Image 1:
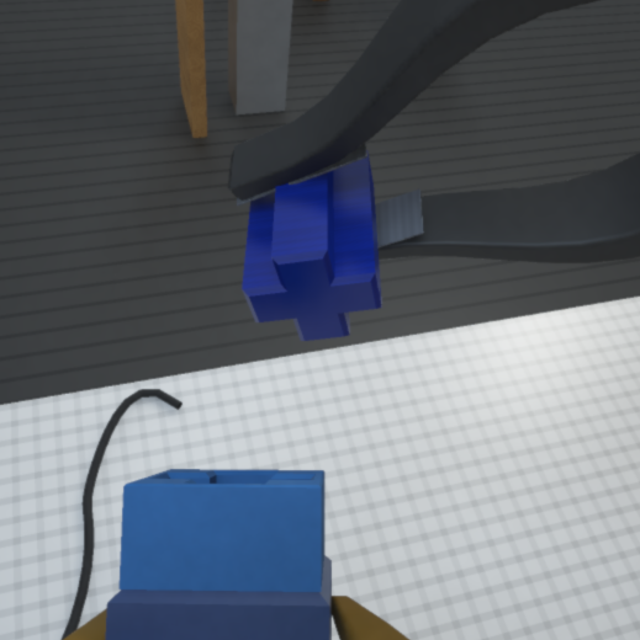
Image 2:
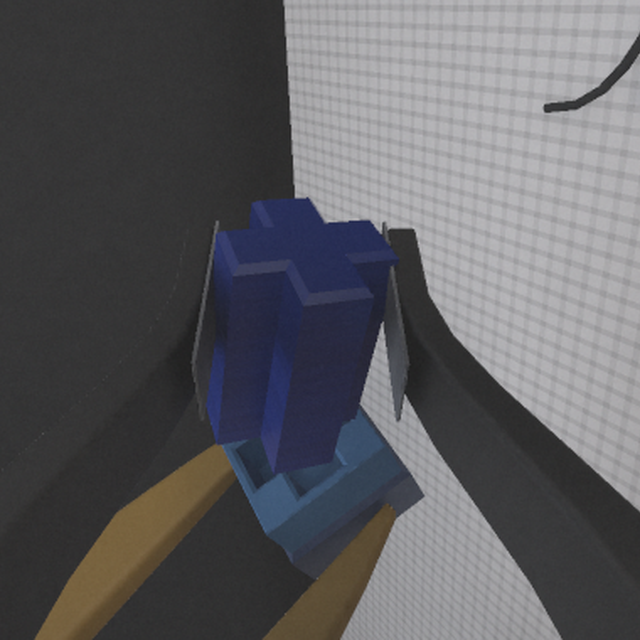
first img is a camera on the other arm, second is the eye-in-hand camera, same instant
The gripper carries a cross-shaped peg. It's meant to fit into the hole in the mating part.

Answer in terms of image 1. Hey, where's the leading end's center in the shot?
(312, 302)
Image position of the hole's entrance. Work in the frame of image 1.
(236, 476)
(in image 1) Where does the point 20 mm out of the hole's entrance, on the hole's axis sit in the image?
(238, 376)
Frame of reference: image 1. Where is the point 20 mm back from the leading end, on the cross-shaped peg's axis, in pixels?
(313, 236)
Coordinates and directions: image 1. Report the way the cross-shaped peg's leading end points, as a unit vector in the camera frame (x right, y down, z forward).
[-0.01, 0.77, -0.63]
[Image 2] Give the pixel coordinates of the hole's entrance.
(291, 432)
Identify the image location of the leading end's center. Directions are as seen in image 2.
(279, 412)
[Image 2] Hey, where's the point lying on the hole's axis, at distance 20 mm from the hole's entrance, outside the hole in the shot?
(262, 399)
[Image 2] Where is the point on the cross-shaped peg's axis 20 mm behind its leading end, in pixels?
(291, 339)
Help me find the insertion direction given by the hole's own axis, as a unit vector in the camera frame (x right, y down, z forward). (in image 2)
[0.34, 0.60, 0.72]
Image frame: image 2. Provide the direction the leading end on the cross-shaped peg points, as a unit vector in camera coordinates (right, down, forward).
[-0.13, 0.82, 0.56]
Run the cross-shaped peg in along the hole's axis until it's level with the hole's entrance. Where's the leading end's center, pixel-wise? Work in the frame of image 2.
(332, 473)
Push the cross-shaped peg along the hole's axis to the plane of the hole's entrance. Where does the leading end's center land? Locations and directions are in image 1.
(312, 475)
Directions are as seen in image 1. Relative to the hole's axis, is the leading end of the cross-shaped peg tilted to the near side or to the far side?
near side
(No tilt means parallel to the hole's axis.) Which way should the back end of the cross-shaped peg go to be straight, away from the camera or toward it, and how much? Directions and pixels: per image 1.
Toward the camera, 31.1 degrees.
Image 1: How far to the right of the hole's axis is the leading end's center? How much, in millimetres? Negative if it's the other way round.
15
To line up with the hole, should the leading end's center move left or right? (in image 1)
left
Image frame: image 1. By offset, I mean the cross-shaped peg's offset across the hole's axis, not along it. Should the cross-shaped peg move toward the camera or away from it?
toward
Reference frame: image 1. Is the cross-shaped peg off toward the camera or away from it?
away
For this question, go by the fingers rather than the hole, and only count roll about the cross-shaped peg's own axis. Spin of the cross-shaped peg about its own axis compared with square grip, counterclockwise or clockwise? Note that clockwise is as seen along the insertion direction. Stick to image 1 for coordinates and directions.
counterclockwise
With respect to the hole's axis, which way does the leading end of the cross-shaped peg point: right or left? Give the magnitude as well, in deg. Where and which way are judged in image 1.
left, 1.8°
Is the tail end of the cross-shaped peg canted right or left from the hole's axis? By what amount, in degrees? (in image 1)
right, 1.8°
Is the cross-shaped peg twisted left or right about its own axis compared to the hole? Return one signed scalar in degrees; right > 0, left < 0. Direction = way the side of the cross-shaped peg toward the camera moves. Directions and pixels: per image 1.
-9.5
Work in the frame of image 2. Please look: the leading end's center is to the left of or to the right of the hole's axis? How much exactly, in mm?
right, 10 mm
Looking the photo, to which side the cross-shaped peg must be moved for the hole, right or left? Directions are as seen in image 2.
Left
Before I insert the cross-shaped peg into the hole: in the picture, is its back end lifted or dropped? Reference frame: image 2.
Lifted
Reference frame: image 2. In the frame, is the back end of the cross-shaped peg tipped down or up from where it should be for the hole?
up
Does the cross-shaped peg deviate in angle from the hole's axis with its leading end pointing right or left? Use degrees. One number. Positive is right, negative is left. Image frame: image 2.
-26.3
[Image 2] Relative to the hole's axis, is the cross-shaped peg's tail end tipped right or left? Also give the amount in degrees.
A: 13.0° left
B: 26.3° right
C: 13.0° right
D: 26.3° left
B
